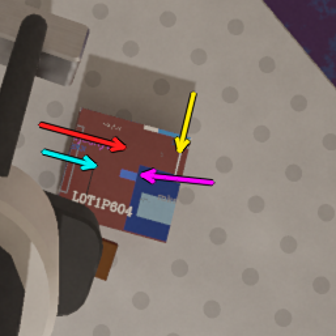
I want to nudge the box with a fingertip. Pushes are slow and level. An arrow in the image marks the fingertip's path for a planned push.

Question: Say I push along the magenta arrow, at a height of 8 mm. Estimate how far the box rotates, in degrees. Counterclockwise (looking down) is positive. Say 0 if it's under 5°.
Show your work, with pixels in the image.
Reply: The push goes from (211, 182) to (143, 175).
In the image, it goes mostly left.
The center of mass is at (121, 172).
The push's line passes through the center of mass.
Pushing left, through the center of mass, slides it with almost no turn.
Answer: 0
